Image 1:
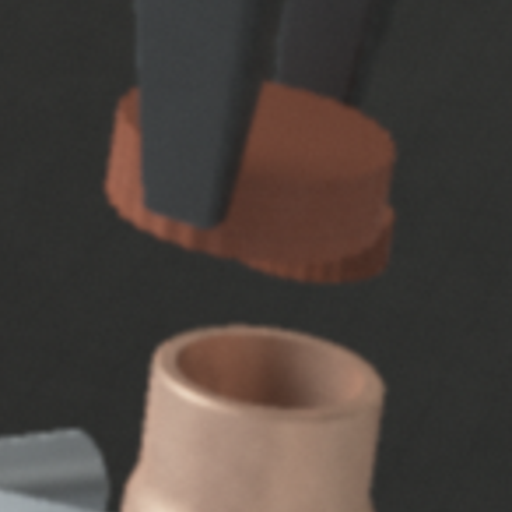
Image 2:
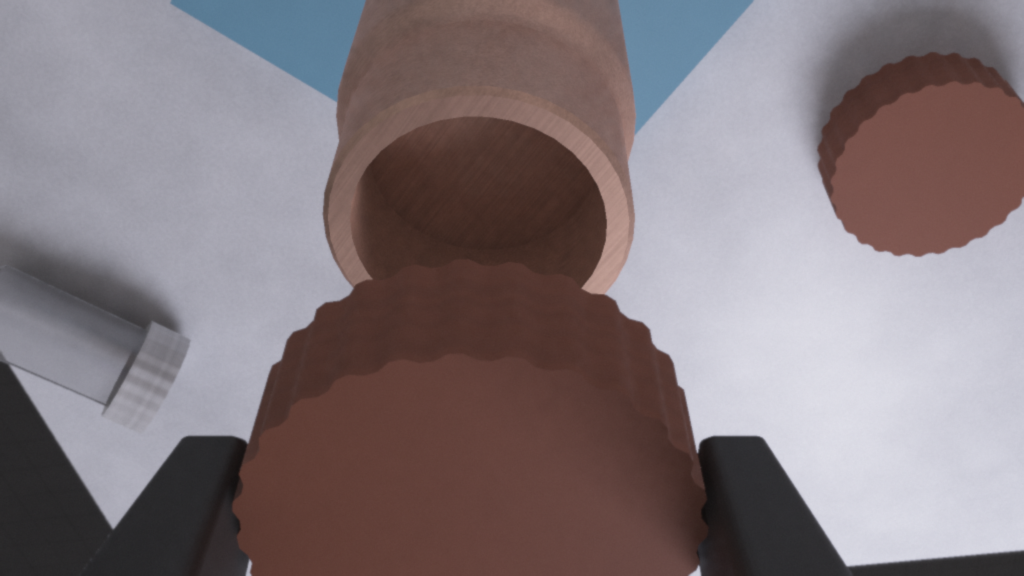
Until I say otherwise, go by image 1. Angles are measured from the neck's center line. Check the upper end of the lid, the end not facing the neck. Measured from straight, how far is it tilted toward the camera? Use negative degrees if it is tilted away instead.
1.7°
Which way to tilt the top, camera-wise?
Away from the camera.
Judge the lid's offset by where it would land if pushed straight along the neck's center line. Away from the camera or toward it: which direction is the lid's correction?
Toward the camera.
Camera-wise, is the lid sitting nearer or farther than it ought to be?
farther
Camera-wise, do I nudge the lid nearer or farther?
nearer
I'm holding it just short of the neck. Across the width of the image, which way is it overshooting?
To the left.
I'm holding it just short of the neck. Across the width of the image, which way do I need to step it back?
To the right.
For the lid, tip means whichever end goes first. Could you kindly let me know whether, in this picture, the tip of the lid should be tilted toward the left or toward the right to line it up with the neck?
The tip should be tilted toward the right.
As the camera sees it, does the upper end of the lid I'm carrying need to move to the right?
No
